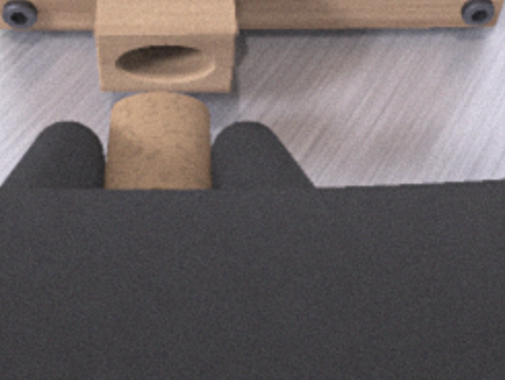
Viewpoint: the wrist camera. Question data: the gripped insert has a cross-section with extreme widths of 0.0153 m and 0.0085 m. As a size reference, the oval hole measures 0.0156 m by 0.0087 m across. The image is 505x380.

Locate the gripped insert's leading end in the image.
x=160, y=114
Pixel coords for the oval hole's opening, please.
x=165, y=64
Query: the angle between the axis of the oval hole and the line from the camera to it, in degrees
50°
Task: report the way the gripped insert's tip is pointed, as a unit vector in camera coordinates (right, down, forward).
[0.02, -0.46, 0.89]
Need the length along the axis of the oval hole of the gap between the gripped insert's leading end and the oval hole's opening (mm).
10.3 mm
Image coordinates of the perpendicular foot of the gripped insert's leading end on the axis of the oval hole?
x=165, y=115
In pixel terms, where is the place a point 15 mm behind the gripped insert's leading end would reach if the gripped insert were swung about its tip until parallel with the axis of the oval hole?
x=159, y=197
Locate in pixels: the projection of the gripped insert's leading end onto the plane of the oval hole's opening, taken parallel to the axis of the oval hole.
x=160, y=63
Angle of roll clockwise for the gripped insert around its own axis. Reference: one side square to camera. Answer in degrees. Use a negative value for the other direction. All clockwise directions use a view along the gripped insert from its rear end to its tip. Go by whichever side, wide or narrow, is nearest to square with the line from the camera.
-1
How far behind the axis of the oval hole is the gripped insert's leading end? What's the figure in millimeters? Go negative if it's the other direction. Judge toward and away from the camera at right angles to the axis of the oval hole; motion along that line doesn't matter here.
-0.4
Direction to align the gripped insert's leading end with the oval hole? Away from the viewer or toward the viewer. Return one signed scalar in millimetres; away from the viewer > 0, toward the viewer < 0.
0.4
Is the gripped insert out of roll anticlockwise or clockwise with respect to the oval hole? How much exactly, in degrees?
clockwise, 1°
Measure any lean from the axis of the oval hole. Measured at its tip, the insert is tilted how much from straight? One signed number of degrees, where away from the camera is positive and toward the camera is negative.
+17°
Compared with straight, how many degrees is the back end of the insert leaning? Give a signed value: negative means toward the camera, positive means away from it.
-17°
